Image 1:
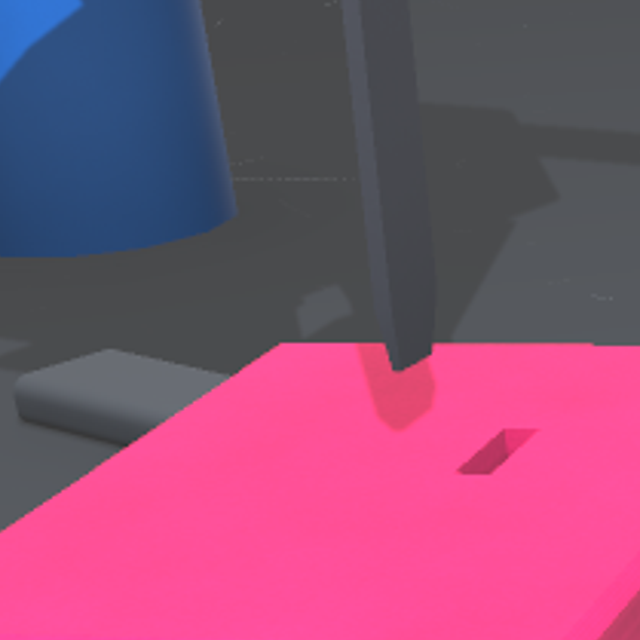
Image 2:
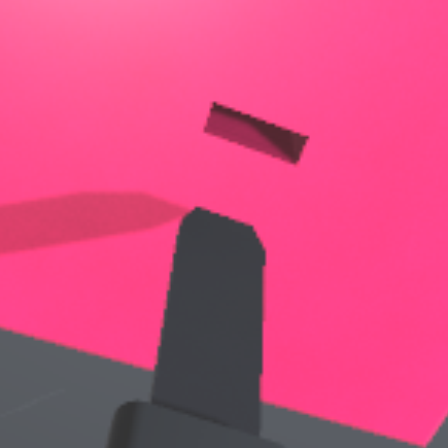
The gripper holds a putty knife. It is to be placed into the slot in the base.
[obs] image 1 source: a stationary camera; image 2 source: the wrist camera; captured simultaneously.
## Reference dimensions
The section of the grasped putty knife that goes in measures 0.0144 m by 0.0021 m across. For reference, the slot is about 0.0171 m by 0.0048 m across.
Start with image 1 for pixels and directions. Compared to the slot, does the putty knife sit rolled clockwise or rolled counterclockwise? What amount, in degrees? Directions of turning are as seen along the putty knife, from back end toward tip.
Counterclockwise, 1 deg
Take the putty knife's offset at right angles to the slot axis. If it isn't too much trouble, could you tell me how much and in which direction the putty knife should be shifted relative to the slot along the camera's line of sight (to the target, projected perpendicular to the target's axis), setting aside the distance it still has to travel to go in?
6 mm toward the camera
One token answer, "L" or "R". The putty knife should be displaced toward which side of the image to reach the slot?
R
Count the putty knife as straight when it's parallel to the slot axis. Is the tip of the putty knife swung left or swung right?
It's swung left.
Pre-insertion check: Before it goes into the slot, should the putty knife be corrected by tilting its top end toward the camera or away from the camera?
Its top end should be tilted 4° toward the camera.
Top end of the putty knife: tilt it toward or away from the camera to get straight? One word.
toward
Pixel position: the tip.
(412, 362)
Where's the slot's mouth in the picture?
(497, 450)
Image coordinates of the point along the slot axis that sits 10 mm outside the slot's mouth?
(486, 372)
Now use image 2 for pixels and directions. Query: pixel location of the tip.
(223, 218)
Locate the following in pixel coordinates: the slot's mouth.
(256, 134)
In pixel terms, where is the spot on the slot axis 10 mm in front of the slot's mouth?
(259, 161)
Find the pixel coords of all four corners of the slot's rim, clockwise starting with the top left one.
(212, 101), (308, 136), (297, 165), (203, 132)
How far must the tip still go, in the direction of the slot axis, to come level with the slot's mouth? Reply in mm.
10 mm
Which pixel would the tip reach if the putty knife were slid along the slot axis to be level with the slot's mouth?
(221, 190)
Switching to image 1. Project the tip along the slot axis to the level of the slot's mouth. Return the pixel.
(425, 443)
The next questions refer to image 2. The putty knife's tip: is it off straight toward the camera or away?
Away, by 3°.
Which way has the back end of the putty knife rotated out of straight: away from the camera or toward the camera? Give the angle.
Toward the camera, 3°
